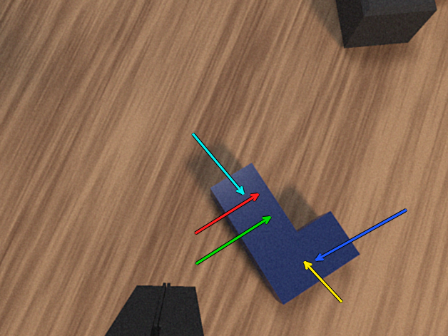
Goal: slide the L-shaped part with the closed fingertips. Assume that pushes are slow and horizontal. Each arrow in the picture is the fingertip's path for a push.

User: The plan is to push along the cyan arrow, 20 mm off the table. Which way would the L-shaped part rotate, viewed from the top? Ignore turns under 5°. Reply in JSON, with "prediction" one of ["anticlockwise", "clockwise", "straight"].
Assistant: {"prediction": "straight"}
